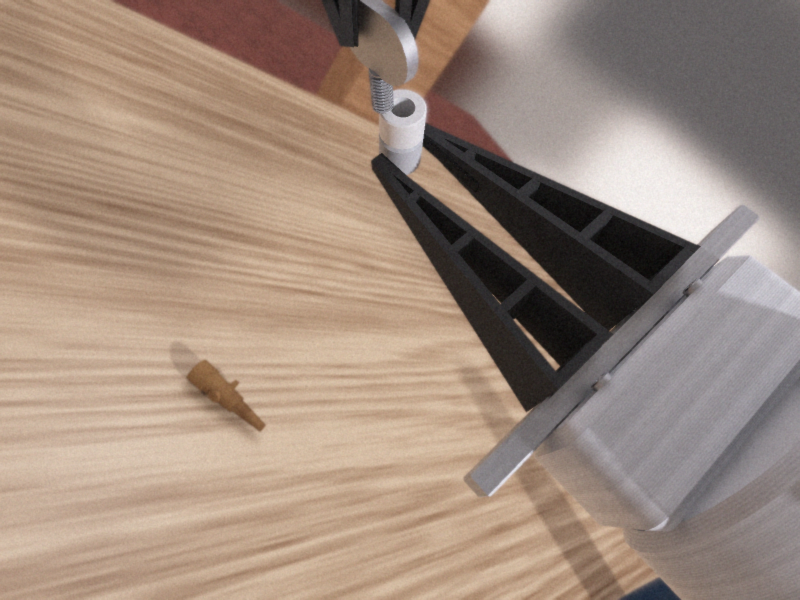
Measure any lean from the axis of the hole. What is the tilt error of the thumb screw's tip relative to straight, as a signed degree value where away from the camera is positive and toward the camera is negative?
-5°
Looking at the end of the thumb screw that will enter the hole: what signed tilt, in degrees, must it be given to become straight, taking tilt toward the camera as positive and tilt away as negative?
-5°
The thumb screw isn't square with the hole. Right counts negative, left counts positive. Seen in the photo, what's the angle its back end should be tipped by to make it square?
-4°
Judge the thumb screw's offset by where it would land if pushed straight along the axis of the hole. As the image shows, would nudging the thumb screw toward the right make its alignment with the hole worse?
No
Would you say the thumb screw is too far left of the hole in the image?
Yes
